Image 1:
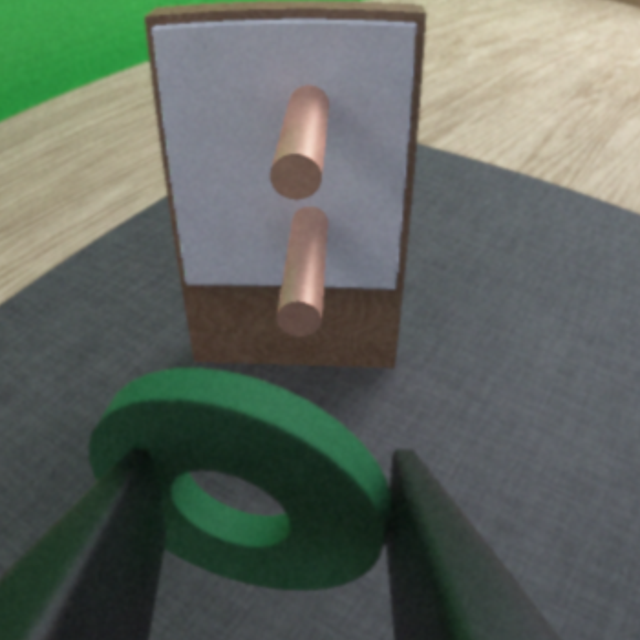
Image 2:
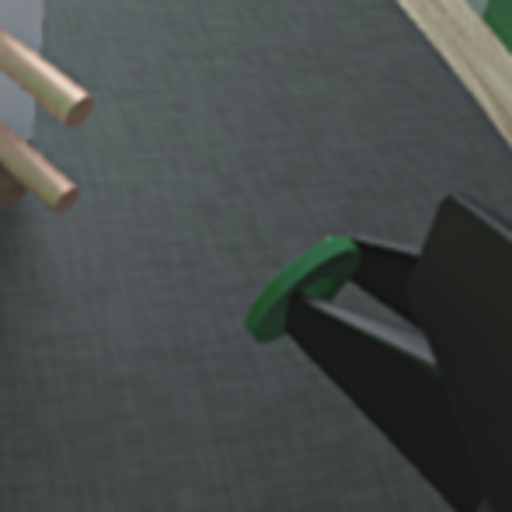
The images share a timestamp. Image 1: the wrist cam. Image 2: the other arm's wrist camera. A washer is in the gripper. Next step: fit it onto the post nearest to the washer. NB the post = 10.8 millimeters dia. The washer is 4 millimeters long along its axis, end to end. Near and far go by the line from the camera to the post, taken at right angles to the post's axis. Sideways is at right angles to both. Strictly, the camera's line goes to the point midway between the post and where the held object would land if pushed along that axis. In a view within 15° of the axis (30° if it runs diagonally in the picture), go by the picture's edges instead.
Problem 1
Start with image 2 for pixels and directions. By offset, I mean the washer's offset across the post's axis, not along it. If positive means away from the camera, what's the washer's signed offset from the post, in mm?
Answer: -2 mm
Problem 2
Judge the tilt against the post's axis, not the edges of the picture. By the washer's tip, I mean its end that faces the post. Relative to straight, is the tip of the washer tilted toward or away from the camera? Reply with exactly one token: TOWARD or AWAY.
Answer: AWAY
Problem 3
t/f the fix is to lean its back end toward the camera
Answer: false
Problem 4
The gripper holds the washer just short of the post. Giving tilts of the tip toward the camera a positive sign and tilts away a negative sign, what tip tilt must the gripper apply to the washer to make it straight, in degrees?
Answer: +7°
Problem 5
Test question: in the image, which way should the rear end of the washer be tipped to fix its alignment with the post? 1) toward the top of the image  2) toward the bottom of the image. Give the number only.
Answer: 1
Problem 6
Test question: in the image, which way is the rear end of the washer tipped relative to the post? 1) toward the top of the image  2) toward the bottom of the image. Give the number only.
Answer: 2
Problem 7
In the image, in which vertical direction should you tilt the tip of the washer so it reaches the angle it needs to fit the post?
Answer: Down
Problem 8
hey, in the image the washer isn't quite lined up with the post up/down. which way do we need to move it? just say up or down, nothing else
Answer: down
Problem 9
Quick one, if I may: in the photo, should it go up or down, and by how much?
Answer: Down, 2 mm
